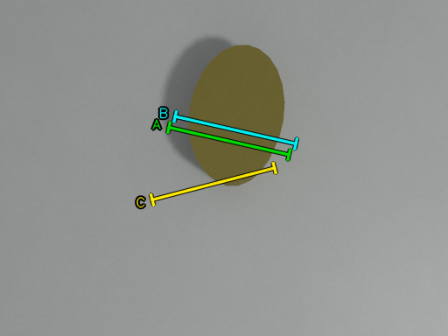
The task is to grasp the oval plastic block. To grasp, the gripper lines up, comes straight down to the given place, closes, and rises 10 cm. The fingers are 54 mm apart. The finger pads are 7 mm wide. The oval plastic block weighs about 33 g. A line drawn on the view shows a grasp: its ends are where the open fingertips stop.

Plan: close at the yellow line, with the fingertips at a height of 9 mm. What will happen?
A finger catches its edge, and pushes it aside.
